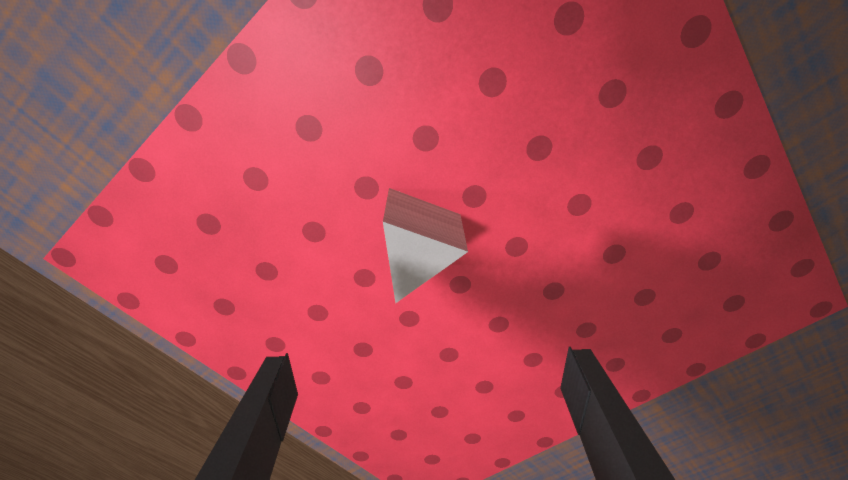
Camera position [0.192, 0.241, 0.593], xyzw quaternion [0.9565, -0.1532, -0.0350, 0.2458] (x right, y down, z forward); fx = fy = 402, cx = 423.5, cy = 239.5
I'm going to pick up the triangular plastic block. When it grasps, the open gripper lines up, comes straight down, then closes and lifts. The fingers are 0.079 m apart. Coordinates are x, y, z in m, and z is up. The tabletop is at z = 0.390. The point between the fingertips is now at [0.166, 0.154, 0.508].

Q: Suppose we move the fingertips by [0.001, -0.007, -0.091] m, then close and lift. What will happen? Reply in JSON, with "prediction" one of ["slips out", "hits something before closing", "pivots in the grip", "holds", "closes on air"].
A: {"prediction": "holds"}

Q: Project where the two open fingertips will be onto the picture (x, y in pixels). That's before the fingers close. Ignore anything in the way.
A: [351, 241] and [510, 238]

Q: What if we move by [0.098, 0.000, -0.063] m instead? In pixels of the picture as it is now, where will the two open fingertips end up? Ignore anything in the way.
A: [561, 194] and [762, 189]

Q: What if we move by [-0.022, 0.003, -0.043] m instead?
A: [269, 296] and [471, 291]
